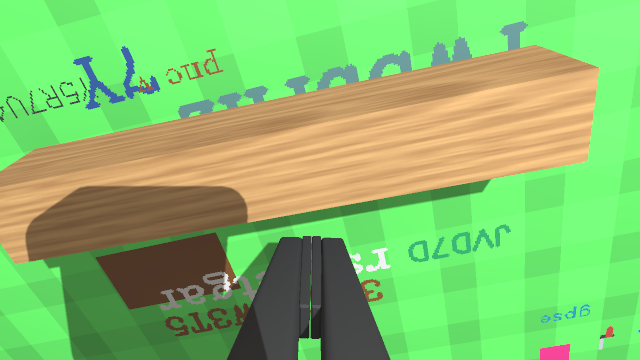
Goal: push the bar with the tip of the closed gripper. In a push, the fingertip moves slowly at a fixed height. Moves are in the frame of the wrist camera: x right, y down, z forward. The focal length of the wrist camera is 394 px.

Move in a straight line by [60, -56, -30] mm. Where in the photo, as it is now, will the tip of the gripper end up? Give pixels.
[593, 7]

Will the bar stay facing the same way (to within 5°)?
No

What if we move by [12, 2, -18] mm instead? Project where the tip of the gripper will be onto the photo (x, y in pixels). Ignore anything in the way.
[359, 273]
